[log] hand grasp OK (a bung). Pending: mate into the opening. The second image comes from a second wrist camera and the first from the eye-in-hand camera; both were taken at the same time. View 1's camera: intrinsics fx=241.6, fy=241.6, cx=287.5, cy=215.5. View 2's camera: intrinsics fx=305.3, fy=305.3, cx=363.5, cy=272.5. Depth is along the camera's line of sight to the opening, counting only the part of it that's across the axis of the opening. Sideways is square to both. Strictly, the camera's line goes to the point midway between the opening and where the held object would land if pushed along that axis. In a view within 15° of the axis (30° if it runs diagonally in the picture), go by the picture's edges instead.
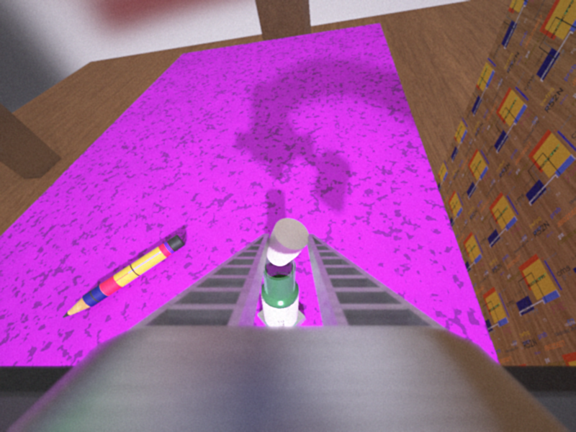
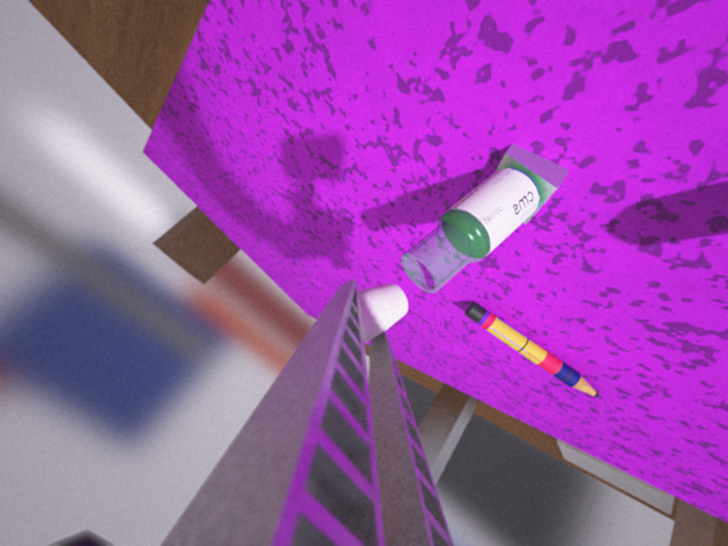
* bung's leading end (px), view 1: [278, 254]
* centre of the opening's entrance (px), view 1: [278, 265]
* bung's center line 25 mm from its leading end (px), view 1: [291, 233]
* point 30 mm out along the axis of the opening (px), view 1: [277, 237]
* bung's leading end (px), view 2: [395, 299]
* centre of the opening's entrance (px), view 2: [418, 273]
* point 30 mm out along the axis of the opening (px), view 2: [373, 311]
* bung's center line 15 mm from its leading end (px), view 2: [369, 311]
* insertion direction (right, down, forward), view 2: [0.75, -0.59, 0.30]
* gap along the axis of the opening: 19 mm
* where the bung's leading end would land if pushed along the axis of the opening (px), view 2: [424, 274]
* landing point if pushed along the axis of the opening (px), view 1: [279, 271]

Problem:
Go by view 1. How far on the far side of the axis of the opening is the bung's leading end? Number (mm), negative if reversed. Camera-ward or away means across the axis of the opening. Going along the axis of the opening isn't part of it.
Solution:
-5

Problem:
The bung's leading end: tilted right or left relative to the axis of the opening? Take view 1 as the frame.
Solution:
left

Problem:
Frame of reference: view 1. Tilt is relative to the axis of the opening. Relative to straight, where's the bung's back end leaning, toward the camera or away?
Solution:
It's leaning toward the camera.

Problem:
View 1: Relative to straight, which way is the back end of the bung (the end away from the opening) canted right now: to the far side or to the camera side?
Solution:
Camera side

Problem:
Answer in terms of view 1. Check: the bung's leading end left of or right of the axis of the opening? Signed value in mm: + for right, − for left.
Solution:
0

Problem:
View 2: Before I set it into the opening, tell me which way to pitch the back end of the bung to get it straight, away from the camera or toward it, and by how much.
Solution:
Away from the camera by 17°
